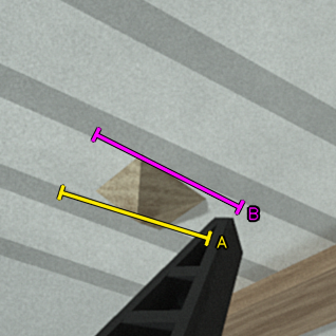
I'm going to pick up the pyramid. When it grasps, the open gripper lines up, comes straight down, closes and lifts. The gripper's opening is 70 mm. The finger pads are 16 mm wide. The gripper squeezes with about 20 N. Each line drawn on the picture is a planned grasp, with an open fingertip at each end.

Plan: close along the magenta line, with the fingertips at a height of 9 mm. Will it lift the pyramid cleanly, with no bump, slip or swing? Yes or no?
No
